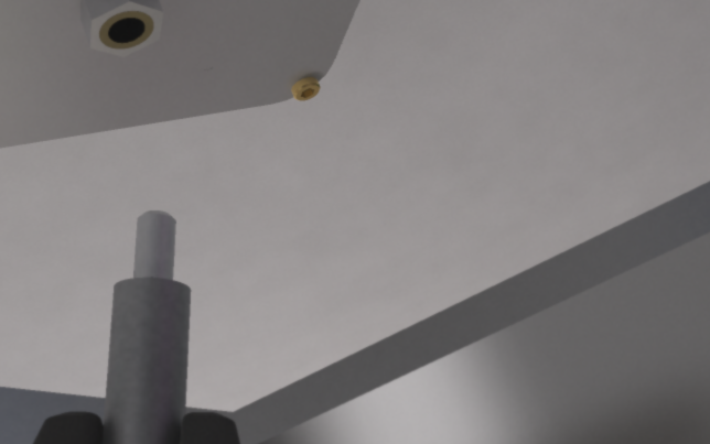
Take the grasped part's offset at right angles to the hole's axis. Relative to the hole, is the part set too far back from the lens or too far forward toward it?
Too far back from the lens, 1 mm.

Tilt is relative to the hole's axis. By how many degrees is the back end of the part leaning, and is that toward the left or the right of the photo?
20°, toward the left.

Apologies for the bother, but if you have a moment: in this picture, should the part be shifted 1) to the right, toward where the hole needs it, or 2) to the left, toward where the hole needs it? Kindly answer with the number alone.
1

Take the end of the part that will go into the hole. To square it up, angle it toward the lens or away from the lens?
Away from the lens

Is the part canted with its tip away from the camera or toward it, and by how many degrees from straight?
Tip toward the camera, 3°
